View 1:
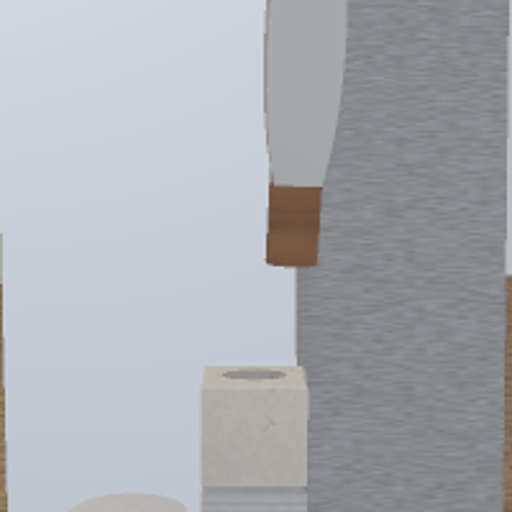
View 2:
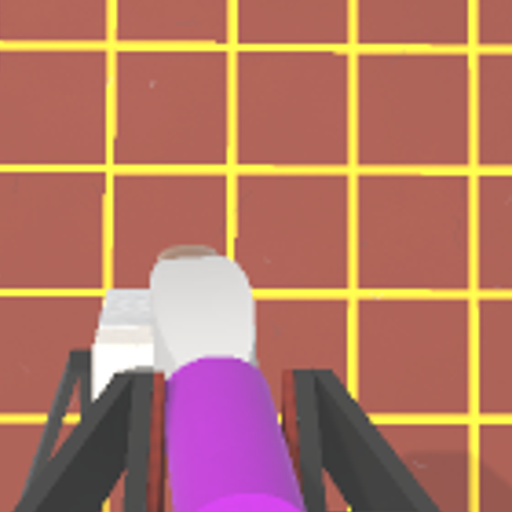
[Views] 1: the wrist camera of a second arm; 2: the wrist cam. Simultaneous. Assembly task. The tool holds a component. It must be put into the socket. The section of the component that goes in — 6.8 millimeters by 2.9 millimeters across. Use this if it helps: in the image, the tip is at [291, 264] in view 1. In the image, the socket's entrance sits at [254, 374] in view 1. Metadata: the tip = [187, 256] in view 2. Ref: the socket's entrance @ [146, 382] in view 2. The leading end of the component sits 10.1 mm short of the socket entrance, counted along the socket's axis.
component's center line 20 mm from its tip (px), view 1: [299, 113]
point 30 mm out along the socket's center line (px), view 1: [255, 123]
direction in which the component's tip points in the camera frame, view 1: [-0.05, 0.97, 0.23]
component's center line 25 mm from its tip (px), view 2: [199, 319]
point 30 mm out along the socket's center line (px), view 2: [141, 447]
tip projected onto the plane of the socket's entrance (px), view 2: [186, 244]
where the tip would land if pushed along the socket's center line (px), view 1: [291, 339]

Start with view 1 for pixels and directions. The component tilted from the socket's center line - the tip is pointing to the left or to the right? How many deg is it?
3° left

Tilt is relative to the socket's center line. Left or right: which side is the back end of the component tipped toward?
Right

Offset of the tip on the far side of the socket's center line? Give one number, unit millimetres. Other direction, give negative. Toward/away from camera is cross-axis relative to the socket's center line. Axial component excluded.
16.0

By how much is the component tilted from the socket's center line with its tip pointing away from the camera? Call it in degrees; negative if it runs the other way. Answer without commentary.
6

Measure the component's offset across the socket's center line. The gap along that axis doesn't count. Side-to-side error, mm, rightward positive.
4.5 mm

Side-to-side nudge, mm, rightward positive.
-4.5 mm
